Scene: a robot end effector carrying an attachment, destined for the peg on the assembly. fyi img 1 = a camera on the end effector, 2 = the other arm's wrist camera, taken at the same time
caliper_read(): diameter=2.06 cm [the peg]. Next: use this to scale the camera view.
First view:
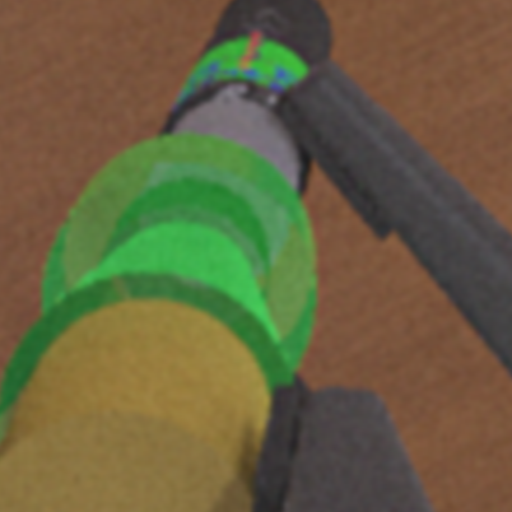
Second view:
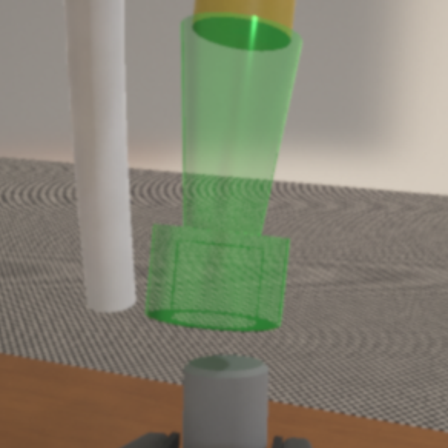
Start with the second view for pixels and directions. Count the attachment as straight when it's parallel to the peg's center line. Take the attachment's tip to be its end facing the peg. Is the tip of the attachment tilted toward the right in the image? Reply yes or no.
no

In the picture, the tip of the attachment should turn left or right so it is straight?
right

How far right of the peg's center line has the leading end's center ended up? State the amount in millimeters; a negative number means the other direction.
-3.3

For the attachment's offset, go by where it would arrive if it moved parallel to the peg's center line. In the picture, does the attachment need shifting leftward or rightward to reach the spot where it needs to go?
It needs shifting rightward.
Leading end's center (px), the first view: [189, 257]
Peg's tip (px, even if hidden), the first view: [214, 217]
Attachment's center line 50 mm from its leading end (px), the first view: [161, 369]
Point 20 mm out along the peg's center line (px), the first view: [199, 261]
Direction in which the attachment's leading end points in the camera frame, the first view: [-0.02, -0.02, 1.00]
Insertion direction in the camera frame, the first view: [0.03, -0.08, 1.00]
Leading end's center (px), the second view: [213, 319]
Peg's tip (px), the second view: [226, 362]
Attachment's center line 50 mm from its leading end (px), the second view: [234, 110]
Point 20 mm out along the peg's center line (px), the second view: [228, 280]
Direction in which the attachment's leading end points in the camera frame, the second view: [-0.11, 0.99, 0.06]
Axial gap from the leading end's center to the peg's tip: 10.5 mm
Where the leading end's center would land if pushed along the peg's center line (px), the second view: [212, 362]
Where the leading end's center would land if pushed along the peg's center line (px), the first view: [197, 234]

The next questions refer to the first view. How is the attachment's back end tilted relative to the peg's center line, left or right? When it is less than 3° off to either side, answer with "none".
none

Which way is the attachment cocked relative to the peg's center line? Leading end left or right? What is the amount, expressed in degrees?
Left, 1.4°

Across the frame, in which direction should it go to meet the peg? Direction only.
right
